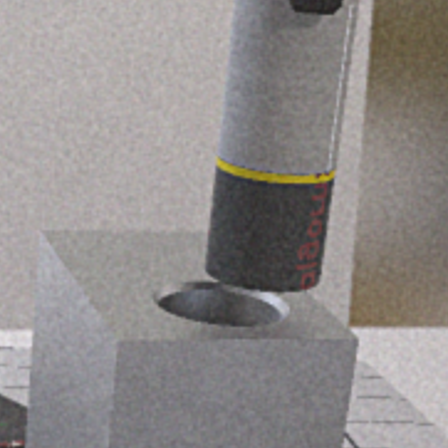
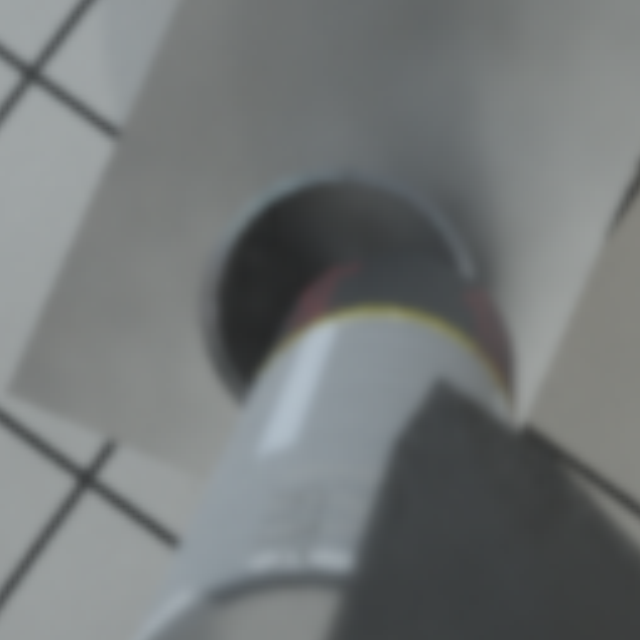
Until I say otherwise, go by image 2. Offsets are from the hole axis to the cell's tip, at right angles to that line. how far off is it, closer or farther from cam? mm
farther, 2.3 mm
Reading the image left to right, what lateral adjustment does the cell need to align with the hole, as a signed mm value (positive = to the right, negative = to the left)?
-6.4 mm
